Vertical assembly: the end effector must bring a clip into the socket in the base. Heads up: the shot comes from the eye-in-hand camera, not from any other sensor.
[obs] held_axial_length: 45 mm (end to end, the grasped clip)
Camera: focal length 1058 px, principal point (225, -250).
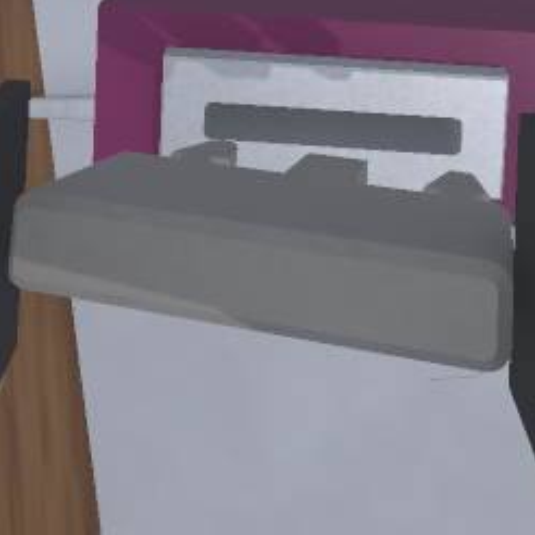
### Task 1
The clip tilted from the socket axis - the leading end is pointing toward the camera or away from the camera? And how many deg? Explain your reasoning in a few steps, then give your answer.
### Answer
Leading end at (337, 174)
30 mm back along its center line: (283, 233)
If it were straight, that would be at (353, 342)
The difference has a component of 101.4 px toward the camera
At about 11.59 px/mm, that's 101.4 / 11.59 = 8.7 mm
Its tail end leans asin(8.7 / 30) = 17° that way, so its leading end points away from the camera
So: away, 17 degrees
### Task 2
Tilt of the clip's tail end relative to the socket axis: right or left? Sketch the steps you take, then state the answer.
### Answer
Leading end at (337, 174)
30 mm back along its center line: (283, 233)
If it were straight, that would be at (353, 342)
The difference has a component of 60.1 px left
At about 11.97 px/mm, that's 60.1 / 11.97 = 5.0 mm
Its tail end leans asin(5.0 / 30) = 10° that way, so its leading end points right
So: left
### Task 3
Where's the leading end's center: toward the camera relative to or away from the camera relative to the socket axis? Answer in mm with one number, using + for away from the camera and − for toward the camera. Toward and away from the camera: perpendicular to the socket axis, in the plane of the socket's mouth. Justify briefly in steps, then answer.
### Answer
Leading end at (337, 174), socket at (332, 128)
Gap along the axis ≈ 23.3 mm
Pushed straight in, it lands at (330, 93)
Its miss has a component of 34.8 px toward the camera
Scale that way ≈ 7.35 px/mm
Offset = 34.8 / 7.35 = 4.7 mm
So: -4.7
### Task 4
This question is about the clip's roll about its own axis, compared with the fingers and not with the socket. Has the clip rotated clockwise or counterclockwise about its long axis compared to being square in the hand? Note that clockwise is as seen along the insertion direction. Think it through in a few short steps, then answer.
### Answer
Across its leading end, its midline runs from (208, 157) to (475, 193)
Square in the fingers, that would run from (208, 161) to (476, 189)
So it's rolled about 2° clockwise
So: clockwise
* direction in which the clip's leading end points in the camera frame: [0.25, 0.21, 0.94]
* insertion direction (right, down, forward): [0.06, -0.06, 1.00]
